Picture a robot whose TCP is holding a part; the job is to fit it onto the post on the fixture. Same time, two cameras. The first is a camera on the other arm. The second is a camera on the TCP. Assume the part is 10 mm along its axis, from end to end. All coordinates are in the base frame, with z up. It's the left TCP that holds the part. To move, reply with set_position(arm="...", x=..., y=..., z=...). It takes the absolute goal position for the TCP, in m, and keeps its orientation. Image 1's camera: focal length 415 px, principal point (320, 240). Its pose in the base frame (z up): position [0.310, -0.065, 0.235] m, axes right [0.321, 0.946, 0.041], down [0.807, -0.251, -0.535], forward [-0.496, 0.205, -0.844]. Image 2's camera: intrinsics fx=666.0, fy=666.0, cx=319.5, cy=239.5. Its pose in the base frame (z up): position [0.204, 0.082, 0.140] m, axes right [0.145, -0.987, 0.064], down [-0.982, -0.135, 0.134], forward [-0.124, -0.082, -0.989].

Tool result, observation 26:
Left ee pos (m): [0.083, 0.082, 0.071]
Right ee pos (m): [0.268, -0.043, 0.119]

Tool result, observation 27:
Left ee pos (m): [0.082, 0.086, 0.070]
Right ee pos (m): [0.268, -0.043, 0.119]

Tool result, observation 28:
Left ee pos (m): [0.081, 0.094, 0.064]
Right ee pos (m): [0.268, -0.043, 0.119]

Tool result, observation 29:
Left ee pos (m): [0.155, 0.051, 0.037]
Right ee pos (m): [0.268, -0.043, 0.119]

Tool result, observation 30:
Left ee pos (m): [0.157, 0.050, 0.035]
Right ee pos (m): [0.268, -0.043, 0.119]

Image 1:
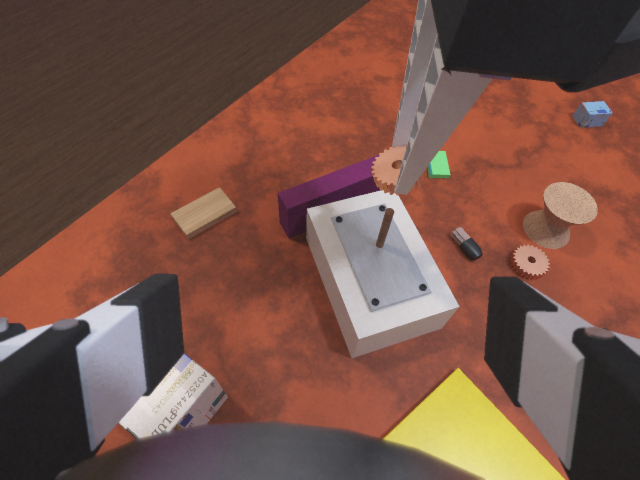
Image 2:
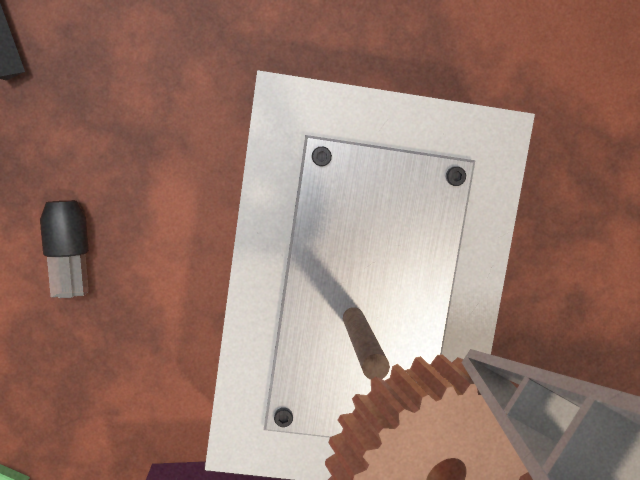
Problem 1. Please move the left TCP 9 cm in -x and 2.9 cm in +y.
set_position(arm="left", x=0.067, y=0.079, z=0.035)
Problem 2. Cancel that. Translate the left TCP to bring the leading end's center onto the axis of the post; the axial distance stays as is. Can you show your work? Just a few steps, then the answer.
Now at [0.157, 0.050, 0.035]
Move by [0.000, 0.001, 0.000]
x: 0.157 + 0.000 = 0.157
y: 0.050 + 0.001 = 0.051
z: 0.035 + 0.000 = 0.035
So: set_position(arm="left", x=0.157, y=0.051, z=0.035)
